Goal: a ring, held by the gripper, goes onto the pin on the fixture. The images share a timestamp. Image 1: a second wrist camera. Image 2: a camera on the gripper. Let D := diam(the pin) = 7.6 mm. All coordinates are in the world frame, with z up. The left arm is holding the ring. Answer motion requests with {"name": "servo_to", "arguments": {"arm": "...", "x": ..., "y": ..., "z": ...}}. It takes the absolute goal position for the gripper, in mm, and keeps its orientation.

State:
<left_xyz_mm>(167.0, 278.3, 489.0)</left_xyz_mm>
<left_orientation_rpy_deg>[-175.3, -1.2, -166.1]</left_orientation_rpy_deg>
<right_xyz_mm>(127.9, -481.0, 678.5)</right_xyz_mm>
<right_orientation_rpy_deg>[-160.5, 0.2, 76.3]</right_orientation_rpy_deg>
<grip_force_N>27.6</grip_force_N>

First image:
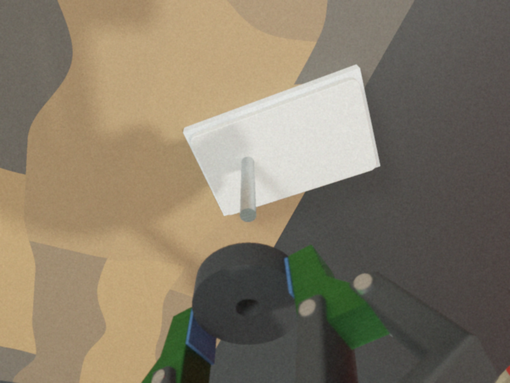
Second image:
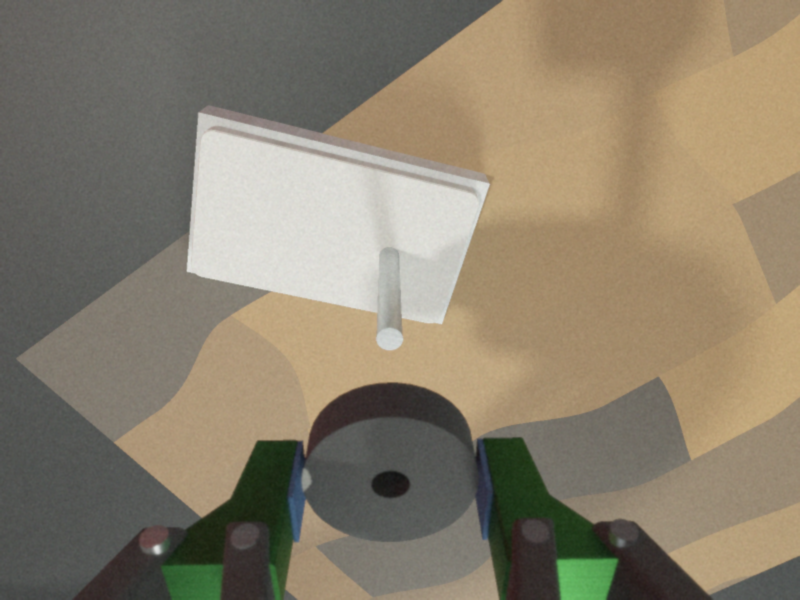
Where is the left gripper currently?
(167.0, 278.3, 489.0)
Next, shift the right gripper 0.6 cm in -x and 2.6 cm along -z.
{"name": "servo_to", "arguments": {"arm": "right", "x": 121.9, "y": -481.0, "z": 652.5}}
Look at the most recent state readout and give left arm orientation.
[-175.3, -1.2, -166.1]
